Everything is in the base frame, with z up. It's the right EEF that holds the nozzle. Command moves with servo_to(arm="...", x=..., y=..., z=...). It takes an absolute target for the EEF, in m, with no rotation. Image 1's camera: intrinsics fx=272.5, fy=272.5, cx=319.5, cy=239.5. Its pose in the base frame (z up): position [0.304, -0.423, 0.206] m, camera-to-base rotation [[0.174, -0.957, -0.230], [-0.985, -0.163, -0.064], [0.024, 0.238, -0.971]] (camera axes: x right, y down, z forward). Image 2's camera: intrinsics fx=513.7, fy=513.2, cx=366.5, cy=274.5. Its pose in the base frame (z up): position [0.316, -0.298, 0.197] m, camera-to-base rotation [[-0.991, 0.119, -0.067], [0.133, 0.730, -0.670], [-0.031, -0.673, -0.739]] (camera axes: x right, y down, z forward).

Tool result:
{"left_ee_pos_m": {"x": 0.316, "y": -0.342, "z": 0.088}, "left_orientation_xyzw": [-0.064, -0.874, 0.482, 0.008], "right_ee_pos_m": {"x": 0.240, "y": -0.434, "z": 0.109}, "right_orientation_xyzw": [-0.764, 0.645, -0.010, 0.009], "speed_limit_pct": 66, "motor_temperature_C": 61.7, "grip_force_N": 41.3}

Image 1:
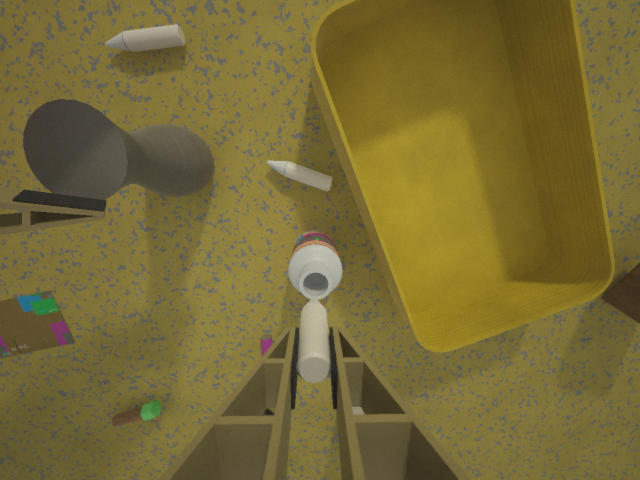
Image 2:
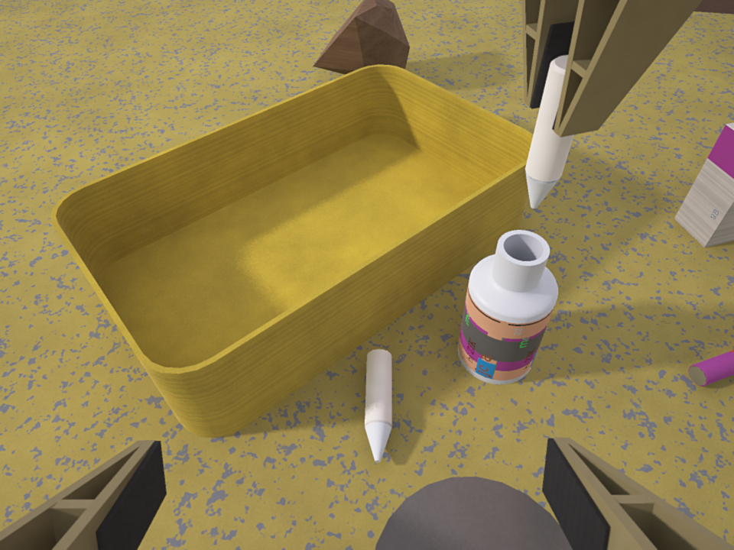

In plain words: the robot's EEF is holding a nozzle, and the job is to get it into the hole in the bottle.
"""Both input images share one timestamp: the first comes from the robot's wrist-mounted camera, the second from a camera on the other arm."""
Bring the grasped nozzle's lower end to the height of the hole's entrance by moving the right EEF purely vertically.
servo_to(arm="right", x=0.240, y=-0.434, z=0.086)
